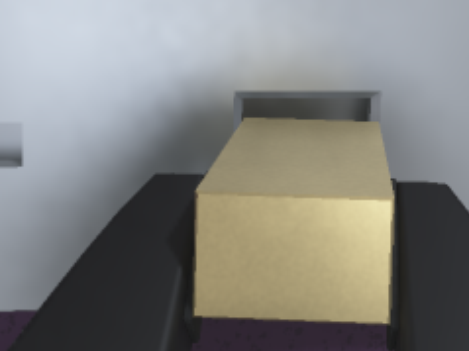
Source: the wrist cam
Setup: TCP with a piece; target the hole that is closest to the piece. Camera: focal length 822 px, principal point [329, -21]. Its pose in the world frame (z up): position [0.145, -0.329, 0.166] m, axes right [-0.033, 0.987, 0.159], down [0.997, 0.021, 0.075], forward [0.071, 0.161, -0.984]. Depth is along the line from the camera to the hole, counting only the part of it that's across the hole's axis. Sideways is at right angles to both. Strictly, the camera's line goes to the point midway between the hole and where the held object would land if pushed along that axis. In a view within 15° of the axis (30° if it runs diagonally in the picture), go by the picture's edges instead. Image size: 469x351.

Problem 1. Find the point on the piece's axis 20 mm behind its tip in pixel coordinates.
[305, 192]
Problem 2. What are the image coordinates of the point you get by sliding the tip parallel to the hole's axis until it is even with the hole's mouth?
[304, 149]
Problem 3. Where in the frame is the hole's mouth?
[307, 141]
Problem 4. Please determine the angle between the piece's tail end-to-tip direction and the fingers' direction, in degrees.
48
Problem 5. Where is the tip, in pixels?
[310, 162]
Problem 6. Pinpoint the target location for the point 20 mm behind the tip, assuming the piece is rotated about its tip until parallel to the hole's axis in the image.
[327, 198]
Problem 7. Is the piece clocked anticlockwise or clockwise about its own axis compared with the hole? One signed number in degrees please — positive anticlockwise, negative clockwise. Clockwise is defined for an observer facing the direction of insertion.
0
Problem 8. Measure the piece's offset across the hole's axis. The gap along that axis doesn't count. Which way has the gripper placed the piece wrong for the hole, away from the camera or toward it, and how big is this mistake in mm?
Away from the camera, 1.1 mm.
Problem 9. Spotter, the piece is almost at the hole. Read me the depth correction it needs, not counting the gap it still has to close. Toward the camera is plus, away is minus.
+1.1 mm
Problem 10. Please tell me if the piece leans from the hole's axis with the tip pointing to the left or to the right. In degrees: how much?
8 deg right
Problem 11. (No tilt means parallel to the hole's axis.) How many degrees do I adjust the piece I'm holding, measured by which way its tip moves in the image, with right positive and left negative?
-8°
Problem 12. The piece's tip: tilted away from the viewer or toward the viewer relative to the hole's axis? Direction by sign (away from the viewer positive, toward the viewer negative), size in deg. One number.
7
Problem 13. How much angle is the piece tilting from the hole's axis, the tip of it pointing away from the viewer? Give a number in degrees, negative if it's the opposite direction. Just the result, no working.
7
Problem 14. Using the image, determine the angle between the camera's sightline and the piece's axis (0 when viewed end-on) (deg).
14
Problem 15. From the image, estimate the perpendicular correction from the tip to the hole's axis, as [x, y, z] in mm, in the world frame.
[-1.4, 0.5, 0.0]
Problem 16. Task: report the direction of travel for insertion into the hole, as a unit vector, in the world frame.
[0.00, 0.00, -1.00]
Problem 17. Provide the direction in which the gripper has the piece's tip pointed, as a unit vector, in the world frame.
[0.05, 0.18, -0.98]
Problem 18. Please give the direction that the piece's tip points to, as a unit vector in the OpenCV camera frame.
[0.02, -0.02, 1.00]
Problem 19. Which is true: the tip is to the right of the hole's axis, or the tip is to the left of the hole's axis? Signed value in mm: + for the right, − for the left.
-1.1
